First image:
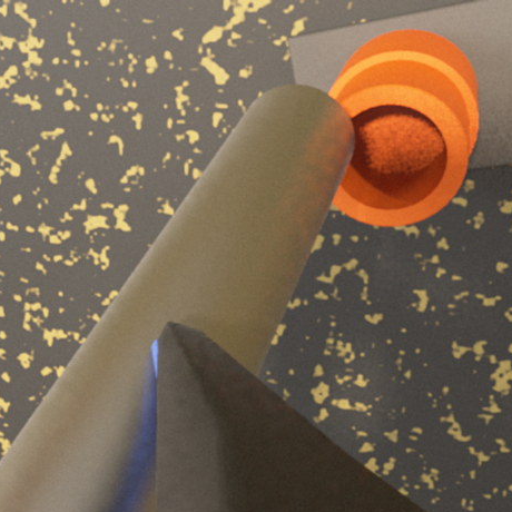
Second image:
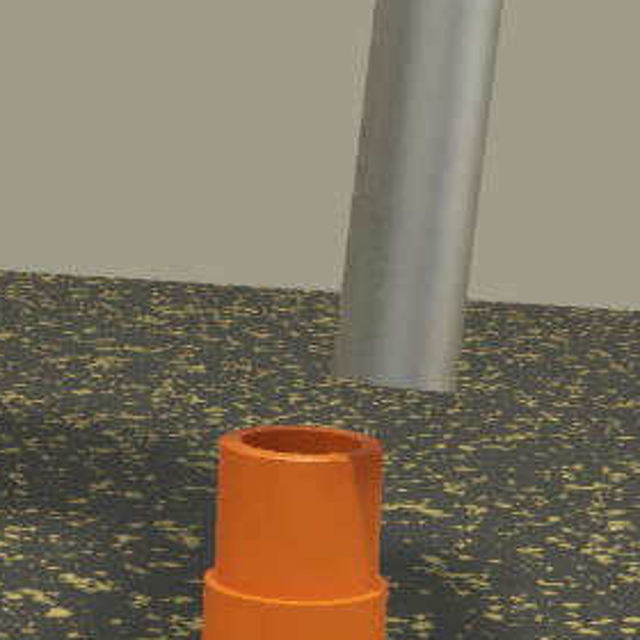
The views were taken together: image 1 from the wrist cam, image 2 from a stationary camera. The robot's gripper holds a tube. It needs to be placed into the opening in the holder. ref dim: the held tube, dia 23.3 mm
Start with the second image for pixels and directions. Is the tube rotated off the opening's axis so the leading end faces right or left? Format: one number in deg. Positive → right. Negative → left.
-4
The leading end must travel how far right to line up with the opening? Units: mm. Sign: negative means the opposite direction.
-17
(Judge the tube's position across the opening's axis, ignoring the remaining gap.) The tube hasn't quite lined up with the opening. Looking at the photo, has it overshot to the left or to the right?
It has overshot to the right.
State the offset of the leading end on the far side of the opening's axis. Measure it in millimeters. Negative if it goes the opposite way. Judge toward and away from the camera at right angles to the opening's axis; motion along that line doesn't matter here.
-9
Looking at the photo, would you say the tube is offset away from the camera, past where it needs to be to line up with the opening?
No
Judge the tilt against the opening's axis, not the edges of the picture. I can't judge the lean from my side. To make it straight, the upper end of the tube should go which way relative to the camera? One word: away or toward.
toward
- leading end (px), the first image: (296, 138)
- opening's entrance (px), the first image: (388, 158)
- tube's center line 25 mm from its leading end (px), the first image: (267, 189)
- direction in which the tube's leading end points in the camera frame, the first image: [0.40, -0.48, 0.78]
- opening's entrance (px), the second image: (301, 441)
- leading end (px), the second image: (393, 384)
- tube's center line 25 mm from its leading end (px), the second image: (409, 250)
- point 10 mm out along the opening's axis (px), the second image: (304, 390)
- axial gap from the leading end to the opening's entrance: 14 mm
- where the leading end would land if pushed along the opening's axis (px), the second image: (389, 455)
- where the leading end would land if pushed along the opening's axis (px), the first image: (306, 122)
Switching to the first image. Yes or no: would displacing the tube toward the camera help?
No
